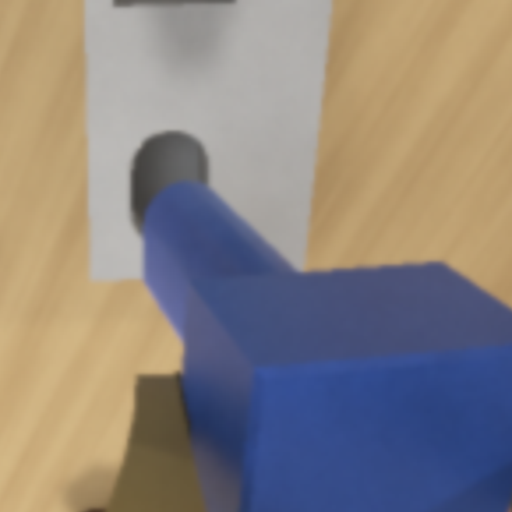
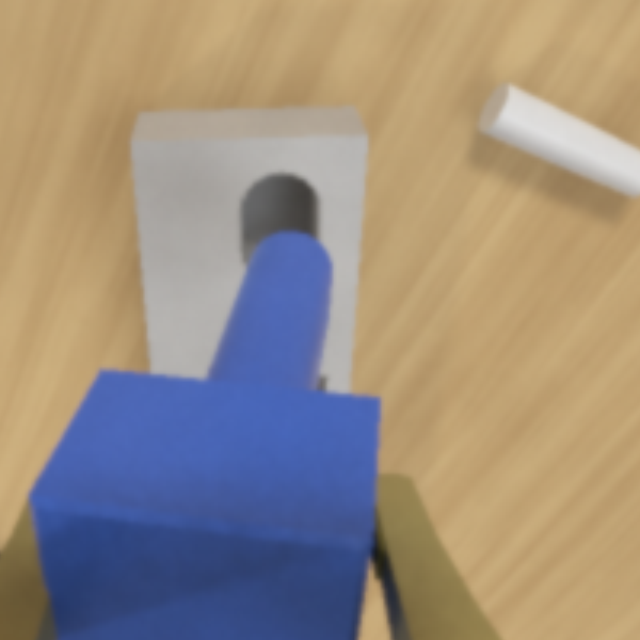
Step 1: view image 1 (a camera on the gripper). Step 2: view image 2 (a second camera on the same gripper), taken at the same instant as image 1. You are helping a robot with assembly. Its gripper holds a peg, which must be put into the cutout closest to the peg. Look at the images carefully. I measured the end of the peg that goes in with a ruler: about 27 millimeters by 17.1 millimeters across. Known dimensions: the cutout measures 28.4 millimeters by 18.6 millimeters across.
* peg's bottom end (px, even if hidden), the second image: (290, 290)
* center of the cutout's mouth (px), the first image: (169, 190)
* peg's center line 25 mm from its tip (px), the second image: (274, 350)
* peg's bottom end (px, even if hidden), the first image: (181, 242)

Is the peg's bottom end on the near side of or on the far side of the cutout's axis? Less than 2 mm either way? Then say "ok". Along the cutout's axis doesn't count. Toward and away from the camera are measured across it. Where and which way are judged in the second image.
ok

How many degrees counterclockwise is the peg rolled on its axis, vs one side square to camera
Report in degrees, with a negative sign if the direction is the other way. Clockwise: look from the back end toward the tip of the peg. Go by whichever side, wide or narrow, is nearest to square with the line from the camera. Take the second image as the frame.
11
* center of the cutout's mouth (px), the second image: (280, 232)
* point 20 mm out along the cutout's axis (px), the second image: (285, 267)
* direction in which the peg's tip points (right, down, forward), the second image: [0.18, -0.57, 0.80]
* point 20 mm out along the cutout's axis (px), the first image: (177, 217)

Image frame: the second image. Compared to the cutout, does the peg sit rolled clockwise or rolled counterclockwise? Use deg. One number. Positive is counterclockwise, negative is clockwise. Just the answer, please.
-1
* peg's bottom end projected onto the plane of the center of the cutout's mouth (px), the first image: (168, 194)

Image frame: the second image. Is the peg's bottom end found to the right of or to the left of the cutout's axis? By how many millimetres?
0.5 mm right
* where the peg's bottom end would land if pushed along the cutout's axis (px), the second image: (281, 228)

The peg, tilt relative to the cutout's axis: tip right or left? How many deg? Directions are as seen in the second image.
11° right
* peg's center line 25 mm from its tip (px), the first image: (217, 287)

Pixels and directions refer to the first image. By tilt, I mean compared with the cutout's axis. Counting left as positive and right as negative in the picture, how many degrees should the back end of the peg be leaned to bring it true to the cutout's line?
10°

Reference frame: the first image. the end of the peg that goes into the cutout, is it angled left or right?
left
